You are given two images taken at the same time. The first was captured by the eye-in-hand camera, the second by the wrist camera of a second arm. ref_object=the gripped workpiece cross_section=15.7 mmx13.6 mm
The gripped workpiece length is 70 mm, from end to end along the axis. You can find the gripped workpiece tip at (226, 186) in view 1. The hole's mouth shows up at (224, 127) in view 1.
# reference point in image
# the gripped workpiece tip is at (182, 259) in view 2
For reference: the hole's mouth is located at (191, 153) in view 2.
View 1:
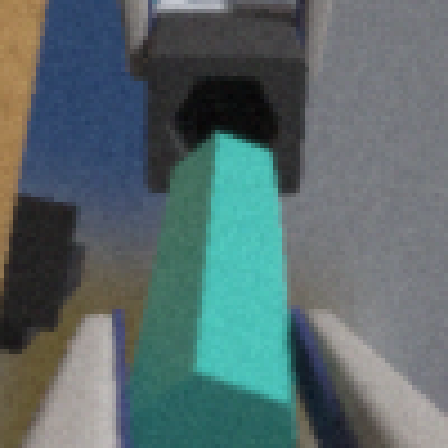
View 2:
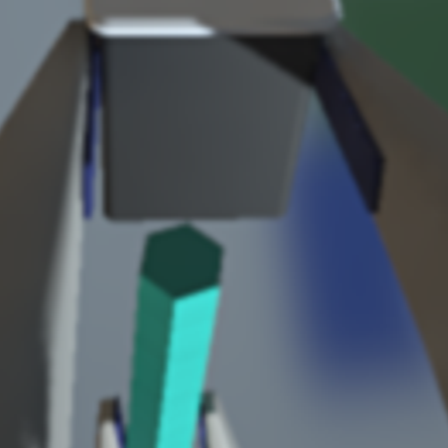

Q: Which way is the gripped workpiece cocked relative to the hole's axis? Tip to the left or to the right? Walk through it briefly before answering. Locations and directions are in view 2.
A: Tip at (182, 259)
50 mm back along its center line: (163, 406)
If it were straight, that would be at (171, 397)
The difference has a component of 7.3 px to the left
At about 4.83 px/mm, that's 7.3 / 4.83 = 1.5 mm
Its tail end leans asin(1.5 / 50) = 2° that way, so its tip points to the right
Final answer: Right
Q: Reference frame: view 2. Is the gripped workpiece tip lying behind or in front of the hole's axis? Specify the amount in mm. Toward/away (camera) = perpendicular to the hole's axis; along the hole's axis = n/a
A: Behind, 0.1 mm
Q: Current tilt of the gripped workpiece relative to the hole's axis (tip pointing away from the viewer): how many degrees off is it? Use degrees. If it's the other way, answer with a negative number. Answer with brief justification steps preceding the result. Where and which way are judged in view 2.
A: Tip at (182, 259)
50 mm back along its center line: (163, 406)
If it were straight, that would be at (171, 397)
The difference has a component of 9.6 px toward the viewer
At about 4.91 px/mm, that's 9.6 / 4.91 = 2.0 mm
Its tail end leans asin(2.0 / 50) = 2° that way, so its tip points away from the viewer
Final answer: 2
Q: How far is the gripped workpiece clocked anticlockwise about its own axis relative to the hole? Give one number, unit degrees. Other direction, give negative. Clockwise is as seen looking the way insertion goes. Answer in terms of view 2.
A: -19
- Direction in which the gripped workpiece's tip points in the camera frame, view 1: [0.06, -0.38, 0.92]
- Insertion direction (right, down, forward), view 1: [0.02, -0.41, 0.91]
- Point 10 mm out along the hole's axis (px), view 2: (187, 195)
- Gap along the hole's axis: 27.6 mm
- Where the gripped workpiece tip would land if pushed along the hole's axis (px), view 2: (190, 153)
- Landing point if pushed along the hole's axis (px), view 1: (224, 127)
